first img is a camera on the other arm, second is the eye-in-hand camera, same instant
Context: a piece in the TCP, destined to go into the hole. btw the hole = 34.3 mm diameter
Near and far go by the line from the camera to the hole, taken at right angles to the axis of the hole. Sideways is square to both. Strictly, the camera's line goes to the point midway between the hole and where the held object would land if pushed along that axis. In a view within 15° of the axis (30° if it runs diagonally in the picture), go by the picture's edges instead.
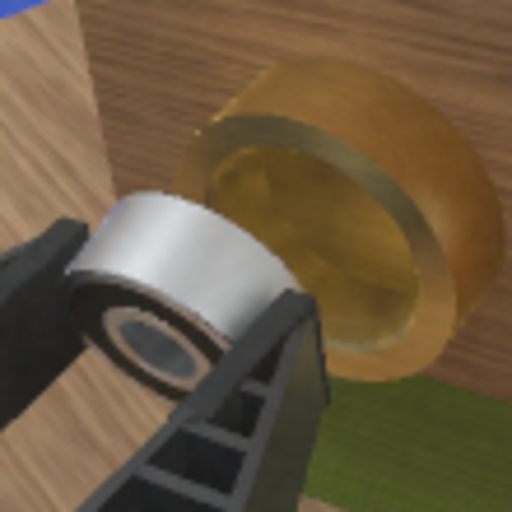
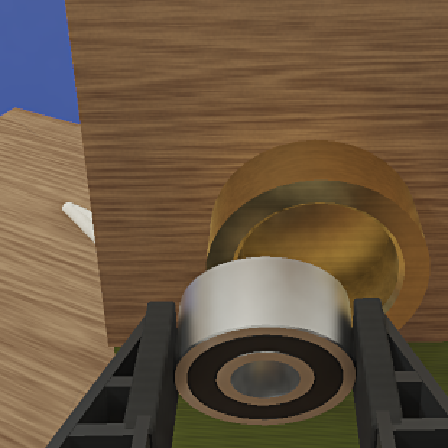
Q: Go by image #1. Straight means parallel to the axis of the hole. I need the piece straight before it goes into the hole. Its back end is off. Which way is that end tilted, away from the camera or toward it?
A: Away from the camera.

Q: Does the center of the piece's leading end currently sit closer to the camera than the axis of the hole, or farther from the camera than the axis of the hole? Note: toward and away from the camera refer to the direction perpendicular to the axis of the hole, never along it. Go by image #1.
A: farther
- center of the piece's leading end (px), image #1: (210, 273)
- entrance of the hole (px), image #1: (310, 252)
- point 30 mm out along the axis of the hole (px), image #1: (191, 381)
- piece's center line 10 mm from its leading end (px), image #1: (174, 326)
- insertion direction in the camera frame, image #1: [0.54, -0.46, 0.71]
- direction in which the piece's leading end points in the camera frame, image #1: [0.49, -0.65, 0.58]
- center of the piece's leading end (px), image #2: (264, 310)
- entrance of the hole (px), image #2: (317, 274)
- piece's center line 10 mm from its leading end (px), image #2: (265, 357)
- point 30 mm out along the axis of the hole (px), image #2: (328, 392)
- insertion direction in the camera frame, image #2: [-0.02, -0.39, 0.92]
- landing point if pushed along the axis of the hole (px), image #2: (265, 278)
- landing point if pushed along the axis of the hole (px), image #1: (246, 236)
